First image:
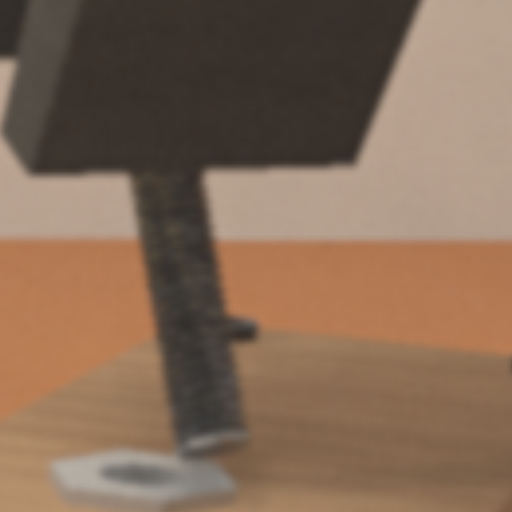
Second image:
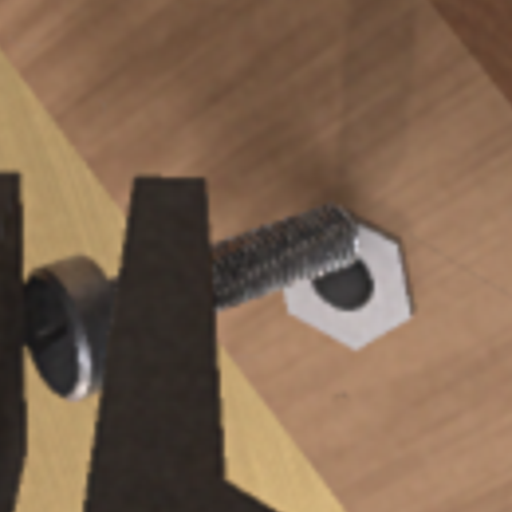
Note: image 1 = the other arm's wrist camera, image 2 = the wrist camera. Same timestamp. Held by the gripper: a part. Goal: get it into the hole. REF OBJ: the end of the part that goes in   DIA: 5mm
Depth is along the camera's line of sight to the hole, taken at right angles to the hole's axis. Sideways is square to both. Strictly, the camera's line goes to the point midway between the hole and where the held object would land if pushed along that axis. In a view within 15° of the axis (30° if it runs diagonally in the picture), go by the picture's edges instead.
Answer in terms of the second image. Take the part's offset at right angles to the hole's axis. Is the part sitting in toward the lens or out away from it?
in
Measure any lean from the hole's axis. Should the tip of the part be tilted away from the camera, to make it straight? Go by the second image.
Yes
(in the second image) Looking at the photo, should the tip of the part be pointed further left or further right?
It should be pointed further left.
